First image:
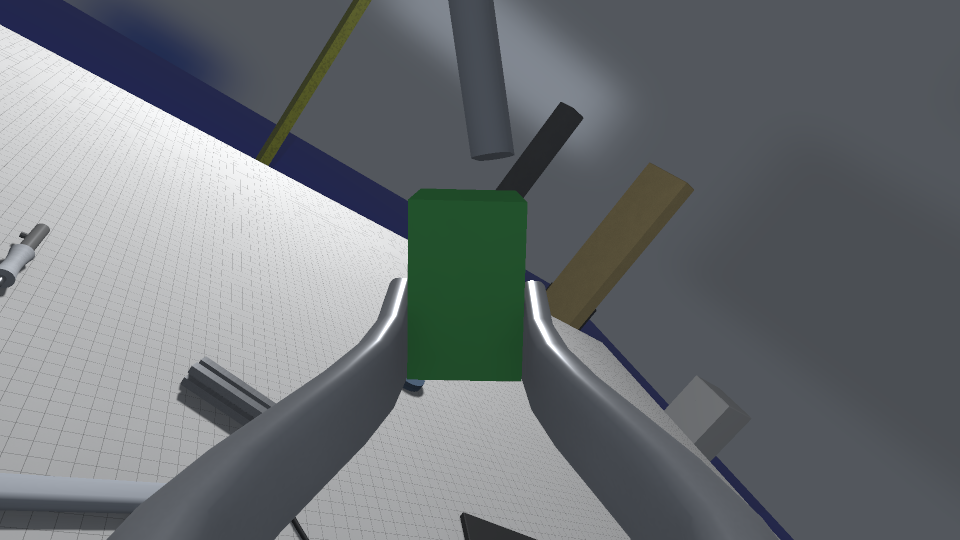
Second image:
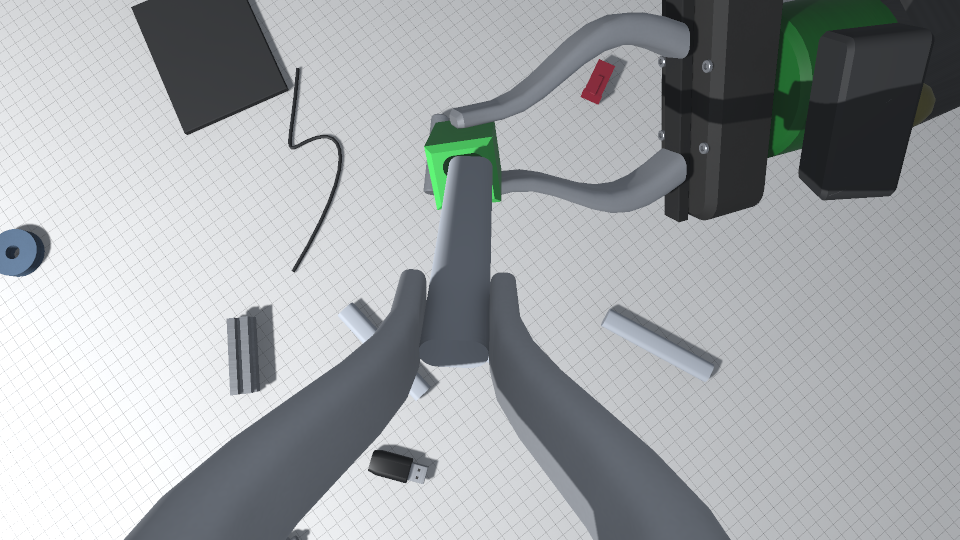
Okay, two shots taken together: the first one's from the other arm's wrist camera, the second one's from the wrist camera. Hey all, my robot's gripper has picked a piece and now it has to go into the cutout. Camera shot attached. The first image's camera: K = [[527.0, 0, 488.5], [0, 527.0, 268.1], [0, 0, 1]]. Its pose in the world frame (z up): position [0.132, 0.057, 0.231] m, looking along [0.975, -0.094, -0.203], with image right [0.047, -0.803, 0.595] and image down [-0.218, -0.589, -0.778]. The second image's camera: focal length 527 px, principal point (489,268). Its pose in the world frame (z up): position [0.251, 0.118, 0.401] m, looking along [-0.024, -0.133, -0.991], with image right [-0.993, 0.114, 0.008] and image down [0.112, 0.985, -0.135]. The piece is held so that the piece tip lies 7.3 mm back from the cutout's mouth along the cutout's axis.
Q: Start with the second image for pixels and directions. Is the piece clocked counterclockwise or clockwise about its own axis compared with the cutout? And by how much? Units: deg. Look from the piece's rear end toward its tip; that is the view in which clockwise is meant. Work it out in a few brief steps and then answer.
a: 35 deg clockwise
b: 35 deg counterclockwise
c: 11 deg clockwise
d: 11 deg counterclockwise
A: Across its tip, its midline runs from (448,166) to (492,168)
Matched to the cutout, that would run from (449,170) to (492,164)
So it's rolled about 11° clockwise
So: c

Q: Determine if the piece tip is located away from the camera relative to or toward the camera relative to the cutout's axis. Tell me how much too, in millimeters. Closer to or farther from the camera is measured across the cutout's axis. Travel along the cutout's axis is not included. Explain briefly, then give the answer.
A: The second image: tip at (470,167), cutout at (464,166)
The first image: tip at (493,156), cutout at (485,190)
Let g be the gap along the axis, d the offset away from the second image's camera, and s the offset to the right in the second image
s ≈ 2.3 mm
In the second image it looks -0.1 mm out along the axis: 0.3 g + 0.95 d - 0.02 s = -0.1
In the first image it looks 7.4 mm out along the axis: 1.0 g - 0.01 d + 0.02 s = 7.4
Solving: g = 7.3 mm, d = -2.4 mm
So: Toward, 2.4 mm

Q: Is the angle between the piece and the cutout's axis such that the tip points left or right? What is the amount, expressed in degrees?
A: Left, 2 deg

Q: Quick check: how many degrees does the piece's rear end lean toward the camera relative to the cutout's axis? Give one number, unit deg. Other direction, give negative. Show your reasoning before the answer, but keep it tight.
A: Tip at (470,167)
50 mm back along its center line: (462,253)
If it were straight, that would be at (460,225)
The difference has a component of 28.4 px away from the camera
At about 3.47 px/mm, that's 28.4 / 3.47 = 8.2 mm
Its rear end leans asin(8.2 / 50) = 9° that way, so its tip points toward the camera
So: -9
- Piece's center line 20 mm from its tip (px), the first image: (480,61)
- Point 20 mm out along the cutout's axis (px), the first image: (488,98)
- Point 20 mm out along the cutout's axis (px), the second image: (460,184)
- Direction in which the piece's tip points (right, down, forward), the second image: [0.01, -0.61, 0.79]
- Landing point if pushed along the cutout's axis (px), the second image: (471,161)
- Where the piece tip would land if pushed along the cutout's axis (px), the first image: (492,190)

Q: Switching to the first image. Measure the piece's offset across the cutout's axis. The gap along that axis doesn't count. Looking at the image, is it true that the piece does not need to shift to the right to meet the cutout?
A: Yes
